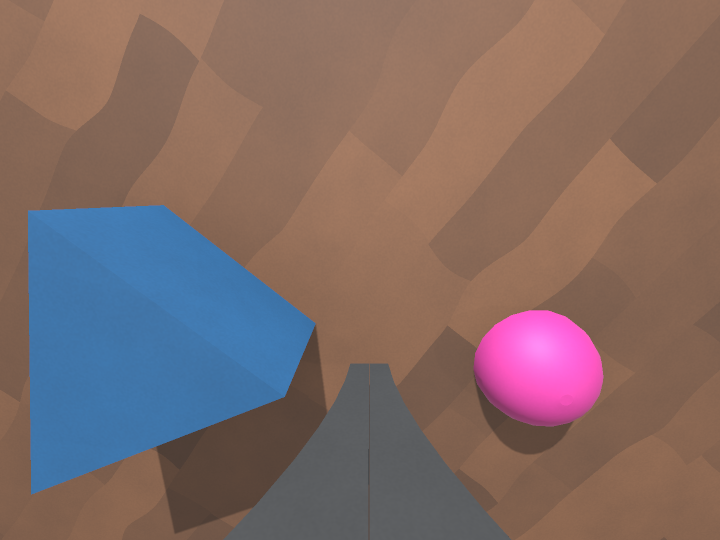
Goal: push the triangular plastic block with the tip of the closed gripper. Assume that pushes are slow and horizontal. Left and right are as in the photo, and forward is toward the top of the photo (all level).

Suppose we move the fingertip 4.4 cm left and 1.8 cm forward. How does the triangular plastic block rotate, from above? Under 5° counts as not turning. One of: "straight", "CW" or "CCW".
CCW
